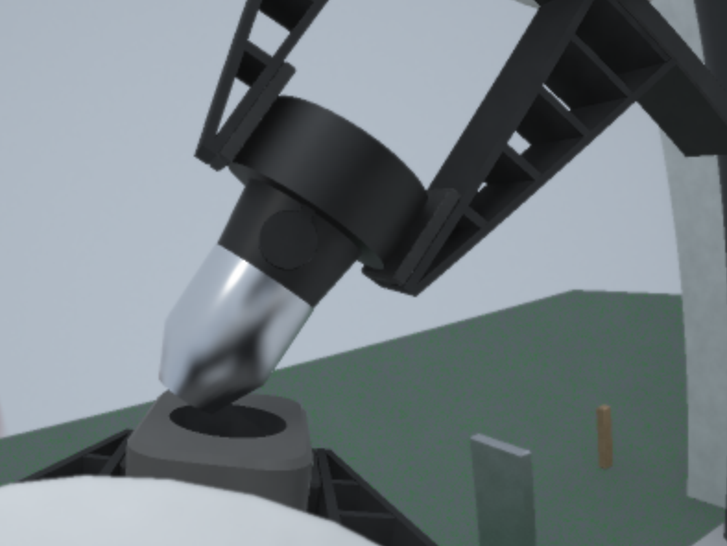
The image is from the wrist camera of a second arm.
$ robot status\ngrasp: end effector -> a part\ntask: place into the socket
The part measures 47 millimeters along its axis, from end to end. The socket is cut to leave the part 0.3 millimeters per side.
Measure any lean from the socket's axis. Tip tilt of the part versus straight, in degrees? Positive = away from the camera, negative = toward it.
-3.9°
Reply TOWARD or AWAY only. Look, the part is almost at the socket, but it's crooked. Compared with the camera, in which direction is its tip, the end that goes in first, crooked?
TOWARD
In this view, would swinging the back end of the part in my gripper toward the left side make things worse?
No
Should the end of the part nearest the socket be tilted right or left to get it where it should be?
right
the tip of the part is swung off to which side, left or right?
left
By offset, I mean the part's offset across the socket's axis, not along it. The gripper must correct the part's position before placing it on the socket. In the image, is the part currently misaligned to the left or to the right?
To the left
